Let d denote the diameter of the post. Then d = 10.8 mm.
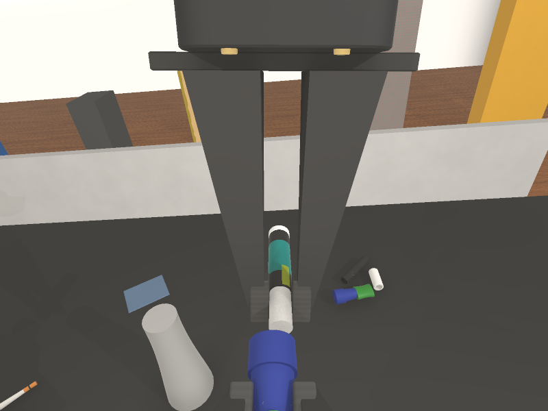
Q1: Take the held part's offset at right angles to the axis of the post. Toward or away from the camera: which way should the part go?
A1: Away from the camera

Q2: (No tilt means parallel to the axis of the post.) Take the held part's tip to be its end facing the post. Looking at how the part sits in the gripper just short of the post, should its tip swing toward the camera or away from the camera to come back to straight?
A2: Its tip should swing 3° away from the camera.

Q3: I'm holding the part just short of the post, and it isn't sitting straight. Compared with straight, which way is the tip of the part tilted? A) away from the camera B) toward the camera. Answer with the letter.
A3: B

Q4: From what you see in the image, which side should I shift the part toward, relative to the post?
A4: The right
